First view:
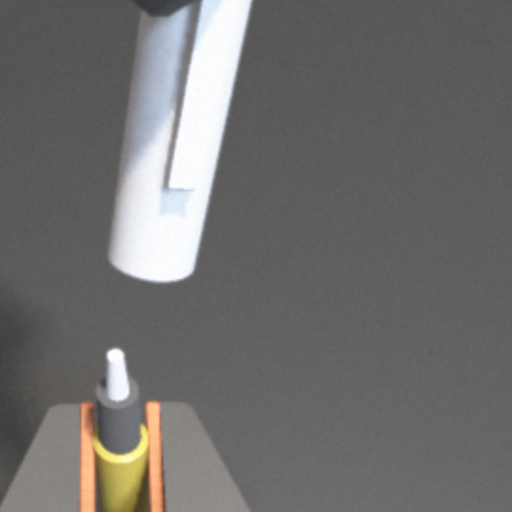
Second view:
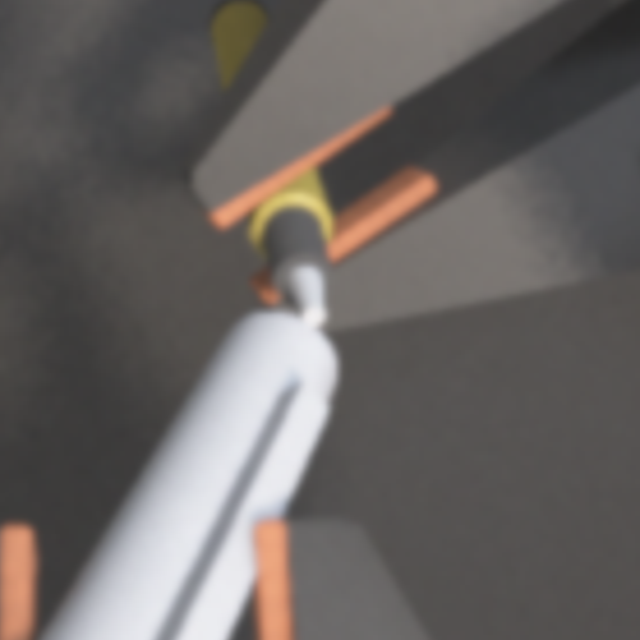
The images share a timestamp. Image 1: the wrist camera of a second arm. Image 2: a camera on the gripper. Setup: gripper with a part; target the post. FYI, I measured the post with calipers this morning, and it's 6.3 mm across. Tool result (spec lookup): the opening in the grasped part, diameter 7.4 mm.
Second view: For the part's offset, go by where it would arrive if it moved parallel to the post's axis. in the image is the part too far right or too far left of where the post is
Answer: too far left
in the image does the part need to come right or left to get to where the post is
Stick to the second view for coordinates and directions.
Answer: right
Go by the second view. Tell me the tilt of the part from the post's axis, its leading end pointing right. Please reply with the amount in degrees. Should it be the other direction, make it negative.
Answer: 19
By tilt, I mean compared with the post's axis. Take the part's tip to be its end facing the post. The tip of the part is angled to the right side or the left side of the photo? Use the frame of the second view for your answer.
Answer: It is angled to the right side.
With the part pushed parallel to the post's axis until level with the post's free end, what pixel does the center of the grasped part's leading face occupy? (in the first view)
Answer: x=150, y=339
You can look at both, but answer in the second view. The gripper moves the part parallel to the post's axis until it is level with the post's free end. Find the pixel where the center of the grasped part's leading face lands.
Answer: x=264, y=292
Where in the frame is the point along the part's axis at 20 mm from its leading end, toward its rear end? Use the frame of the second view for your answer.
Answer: x=210, y=493
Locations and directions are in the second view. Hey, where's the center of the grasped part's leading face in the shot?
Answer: x=278, y=363
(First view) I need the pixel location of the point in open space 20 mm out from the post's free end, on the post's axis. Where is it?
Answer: x=107, y=232
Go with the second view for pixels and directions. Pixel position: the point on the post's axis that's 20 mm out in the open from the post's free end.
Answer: x=342, y=432
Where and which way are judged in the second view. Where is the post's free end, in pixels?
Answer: x=313, y=317
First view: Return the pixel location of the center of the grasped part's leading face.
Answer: x=150, y=262
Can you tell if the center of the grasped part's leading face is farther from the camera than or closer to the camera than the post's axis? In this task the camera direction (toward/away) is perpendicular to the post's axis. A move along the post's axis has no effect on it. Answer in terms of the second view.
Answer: closer
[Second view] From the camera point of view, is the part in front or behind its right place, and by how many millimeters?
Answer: In front, 3 mm
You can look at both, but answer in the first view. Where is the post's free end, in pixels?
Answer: x=115, y=355
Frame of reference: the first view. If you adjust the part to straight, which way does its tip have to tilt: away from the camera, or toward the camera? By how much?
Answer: Away from the camera, 17 degrees
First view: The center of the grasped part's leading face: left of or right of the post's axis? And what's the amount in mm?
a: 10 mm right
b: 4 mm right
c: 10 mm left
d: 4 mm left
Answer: b
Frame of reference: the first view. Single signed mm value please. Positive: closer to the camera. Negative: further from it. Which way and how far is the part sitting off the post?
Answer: -3
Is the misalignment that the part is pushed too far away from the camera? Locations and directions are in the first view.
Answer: Yes
